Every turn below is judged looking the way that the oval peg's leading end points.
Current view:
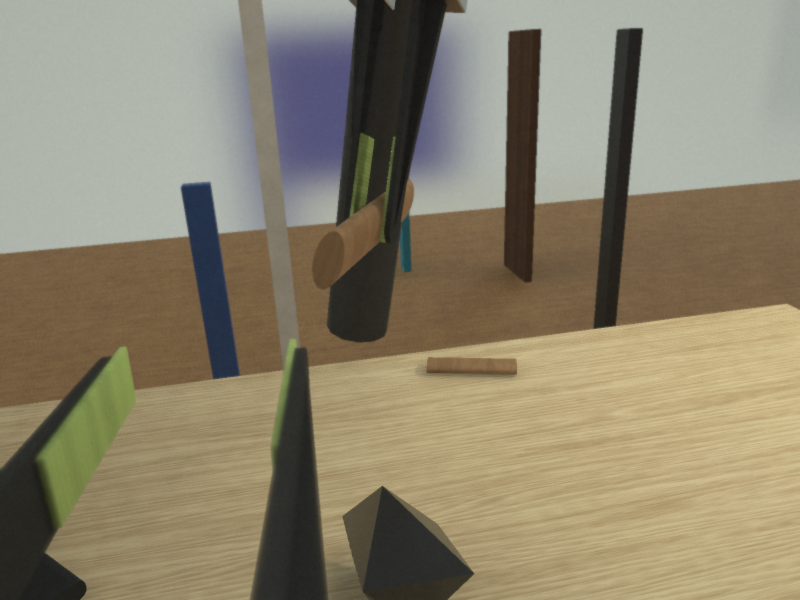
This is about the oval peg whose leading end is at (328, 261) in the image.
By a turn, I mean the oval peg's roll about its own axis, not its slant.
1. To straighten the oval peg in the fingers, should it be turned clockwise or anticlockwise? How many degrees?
Clockwise, 16.7°
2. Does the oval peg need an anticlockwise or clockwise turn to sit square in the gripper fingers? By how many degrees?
Clockwise, 16.7°
